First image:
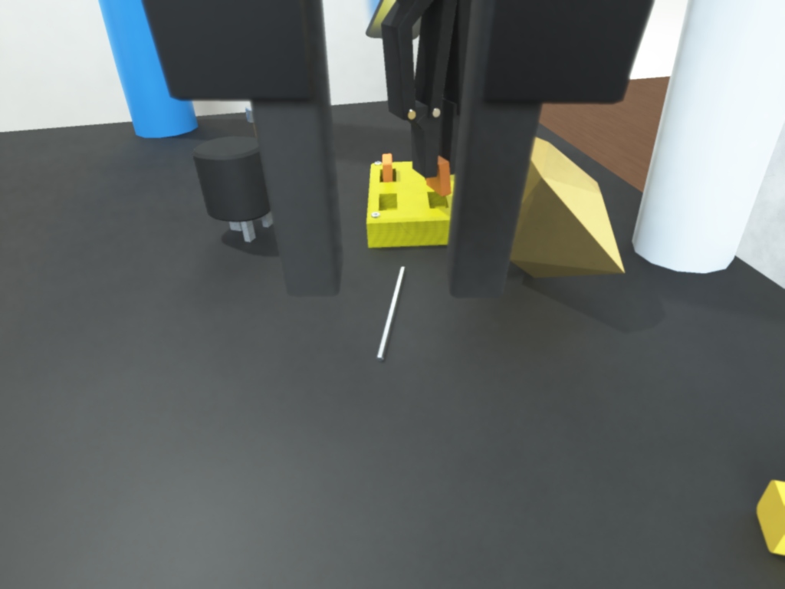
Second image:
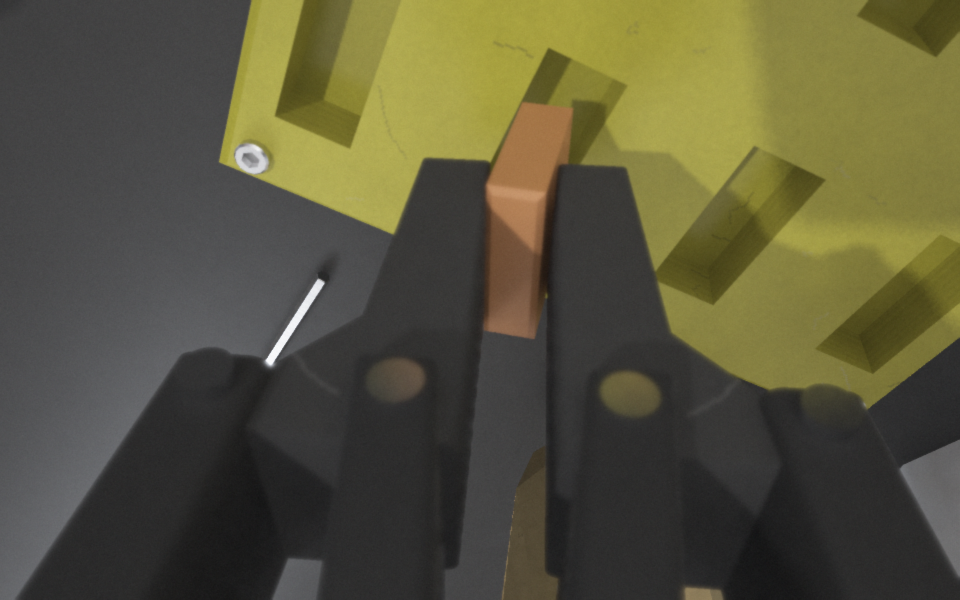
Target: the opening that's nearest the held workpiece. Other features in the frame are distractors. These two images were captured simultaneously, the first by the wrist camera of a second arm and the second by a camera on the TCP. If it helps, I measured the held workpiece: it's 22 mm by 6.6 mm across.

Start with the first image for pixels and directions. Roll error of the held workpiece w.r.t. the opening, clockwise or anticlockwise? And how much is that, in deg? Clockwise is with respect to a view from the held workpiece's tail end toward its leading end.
22° anticlockwise
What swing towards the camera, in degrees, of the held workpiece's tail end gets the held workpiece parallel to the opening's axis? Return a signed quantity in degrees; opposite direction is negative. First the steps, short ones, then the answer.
Leading end at [438, 190]
10 mm back along its center line: [437, 175]
If it were straight, that would be at [438, 175]
The difference has a component of 0.2 px nearer to the camera
At about 0.58 px/mm, that's 0.2 / 0.58 = 0.3 mm
Its tail end leans asin(0.3 / 10) = 2° that way, so its leading end points further from the camera
=> -2
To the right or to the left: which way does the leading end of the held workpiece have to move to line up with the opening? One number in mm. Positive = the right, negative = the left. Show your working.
Leading end at [438, 190], opening at [437, 199]
Gap along the axis ≈ 6.5 mm
Pushed straight in, it lands at [438, 199]
Its miss has a component of 1.1 px to the right
Scale that way ≈ 1.56 px/mm
Offset = 1.1 / 1.56 = 0.7 mm
=> -0.7
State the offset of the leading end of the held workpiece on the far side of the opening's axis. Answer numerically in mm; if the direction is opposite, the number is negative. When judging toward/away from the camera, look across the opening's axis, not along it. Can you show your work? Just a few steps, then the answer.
The first image: leading end at [438, 190], opening at [437, 199]
The second image: leading end at [543, 175], opening at [543, 147]
Let g be the gap along the axis, d the offset away from the first image's camera, and s the offset to the right in the first image
s ≈ 0.7 mm
In the first image it looks 5.8 mm out along the axis: 0.92 g + 0.39 d = 5.8
In the second image it looks 3.8 mm out along the axis: 0.5 g - 0.79 d + 0.35 s = 3.8
Solving: g = 6.5 mm, d = -0.4 mm
=> -0.4
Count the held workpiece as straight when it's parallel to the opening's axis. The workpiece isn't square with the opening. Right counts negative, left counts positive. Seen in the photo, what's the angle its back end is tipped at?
5°
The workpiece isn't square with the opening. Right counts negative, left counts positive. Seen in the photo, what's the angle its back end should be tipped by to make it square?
-5°
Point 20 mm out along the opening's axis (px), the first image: [437, 169]
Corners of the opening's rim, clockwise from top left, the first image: [426, 191], [444, 191], [448, 207], [429, 208]
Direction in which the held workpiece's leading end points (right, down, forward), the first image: [0.14, 0.81, 0.57]
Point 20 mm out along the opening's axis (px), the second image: [532, 227]
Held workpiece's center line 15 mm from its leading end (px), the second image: [522, 237]
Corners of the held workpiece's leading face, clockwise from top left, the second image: [529, 105], [567, 110], [555, 237], [521, 232]
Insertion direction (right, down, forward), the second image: [0.13, -0.65, 0.74]
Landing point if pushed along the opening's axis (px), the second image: [546, 151]
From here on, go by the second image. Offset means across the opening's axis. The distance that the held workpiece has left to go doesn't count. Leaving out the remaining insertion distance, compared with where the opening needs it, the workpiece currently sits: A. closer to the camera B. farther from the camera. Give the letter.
B
